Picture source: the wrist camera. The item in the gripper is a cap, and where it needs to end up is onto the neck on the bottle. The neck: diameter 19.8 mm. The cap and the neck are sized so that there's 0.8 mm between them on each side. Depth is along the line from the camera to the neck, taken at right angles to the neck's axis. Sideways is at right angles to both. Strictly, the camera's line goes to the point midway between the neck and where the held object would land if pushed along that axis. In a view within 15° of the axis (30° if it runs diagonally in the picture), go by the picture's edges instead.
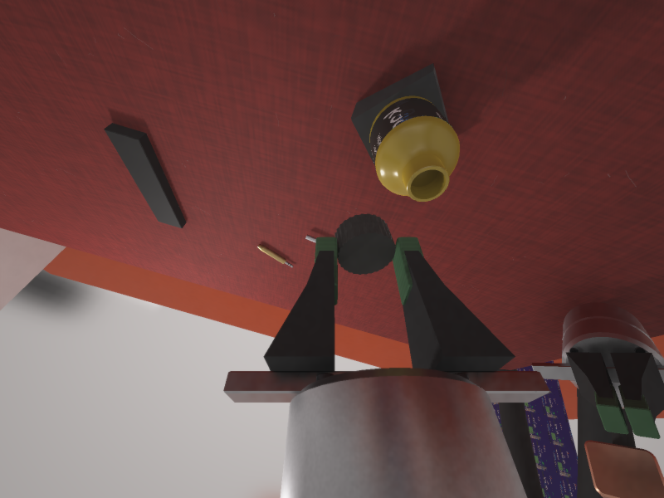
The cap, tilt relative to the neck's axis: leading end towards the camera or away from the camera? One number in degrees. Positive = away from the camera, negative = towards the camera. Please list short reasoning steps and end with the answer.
Leading end at (361, 235)
10 mm back along its center line: (365, 249)
If it were straight, that would be at (363, 250)
The difference has a component of 0.1 px towards the camera
At about 1.51 px/mm, that's 0.1 / 1.51 = 0.1 mm
Its tail end leans asin(0.1 / 10) = 1° that way, so its leading end points away from the camera
=> 1

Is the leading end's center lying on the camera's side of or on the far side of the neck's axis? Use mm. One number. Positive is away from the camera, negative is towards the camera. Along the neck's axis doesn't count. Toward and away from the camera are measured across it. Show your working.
Leading end at (361, 235), neck at (427, 185)
Gap along the axis ≈ 14.9 mm
Pushed straight on, it lands at (359, 216)
Its miss has a component of 10.1 px away from the camera
Scale that way ≈ 1.58 px/mm
Offset = 10.1 / 1.58 = 6.4 mm
=> 6.4
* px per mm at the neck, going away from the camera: 1.7
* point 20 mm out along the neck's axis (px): (440, 211)
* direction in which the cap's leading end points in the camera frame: [-0.09, -0.69, 0.72]
